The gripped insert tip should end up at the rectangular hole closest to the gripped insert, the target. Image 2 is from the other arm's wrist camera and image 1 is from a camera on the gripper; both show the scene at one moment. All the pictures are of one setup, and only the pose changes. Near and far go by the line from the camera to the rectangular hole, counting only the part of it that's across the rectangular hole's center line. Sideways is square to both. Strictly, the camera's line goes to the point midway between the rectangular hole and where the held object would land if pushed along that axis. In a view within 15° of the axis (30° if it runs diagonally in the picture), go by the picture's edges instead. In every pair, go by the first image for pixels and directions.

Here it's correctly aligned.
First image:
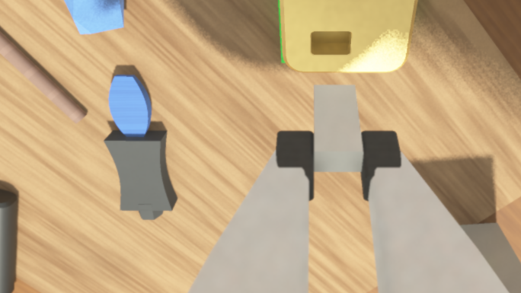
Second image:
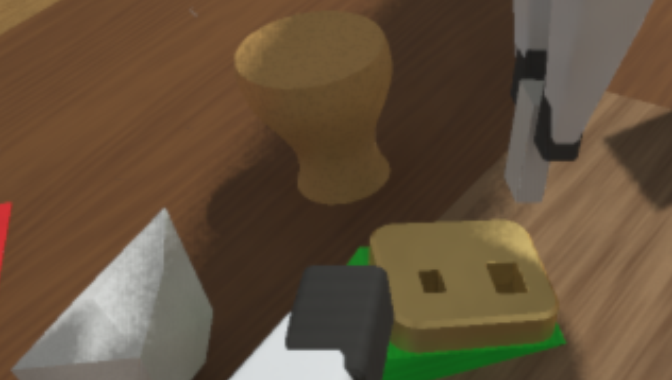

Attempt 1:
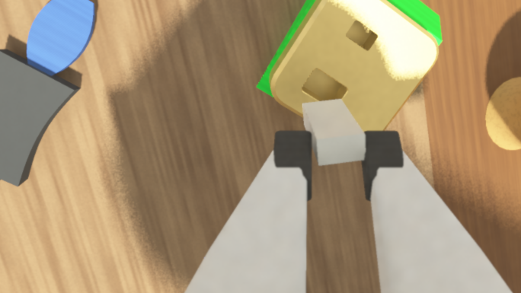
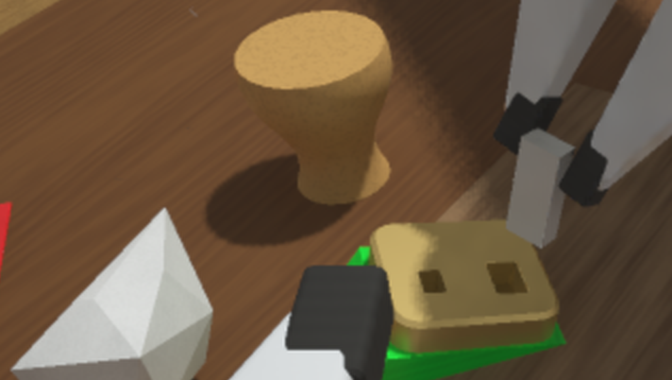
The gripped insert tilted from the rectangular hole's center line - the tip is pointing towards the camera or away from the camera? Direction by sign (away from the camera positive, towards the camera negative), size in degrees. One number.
0.0
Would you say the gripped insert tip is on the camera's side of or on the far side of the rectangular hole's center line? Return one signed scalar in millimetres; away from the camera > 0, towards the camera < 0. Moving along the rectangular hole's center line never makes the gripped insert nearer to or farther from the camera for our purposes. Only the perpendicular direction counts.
0.3
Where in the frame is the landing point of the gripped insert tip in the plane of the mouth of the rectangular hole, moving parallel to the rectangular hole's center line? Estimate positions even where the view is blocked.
[314, 96]
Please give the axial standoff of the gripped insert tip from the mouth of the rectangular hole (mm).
16.2

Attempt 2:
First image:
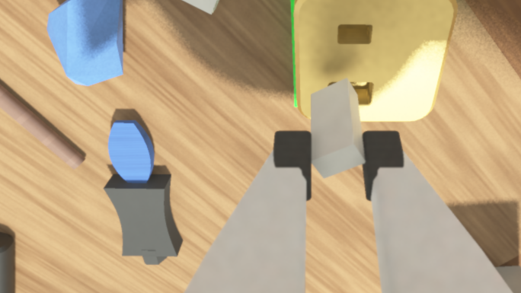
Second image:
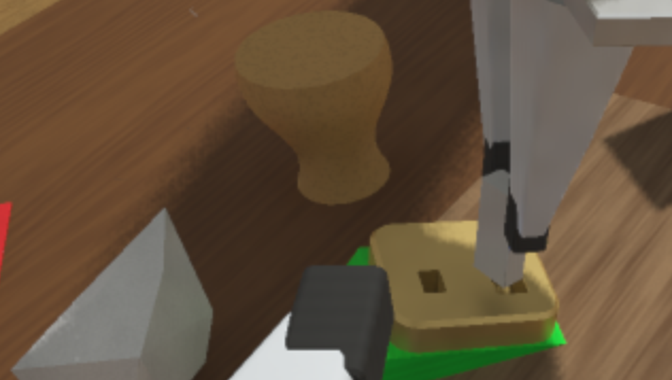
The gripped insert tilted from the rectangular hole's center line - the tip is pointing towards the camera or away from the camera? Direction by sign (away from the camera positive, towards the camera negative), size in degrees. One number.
2.5
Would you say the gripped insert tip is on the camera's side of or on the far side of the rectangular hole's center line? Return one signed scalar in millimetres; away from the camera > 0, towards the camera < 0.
-5.4
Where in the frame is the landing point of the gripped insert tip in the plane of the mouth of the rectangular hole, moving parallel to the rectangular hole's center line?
[333, 81]
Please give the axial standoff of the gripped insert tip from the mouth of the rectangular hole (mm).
6.5
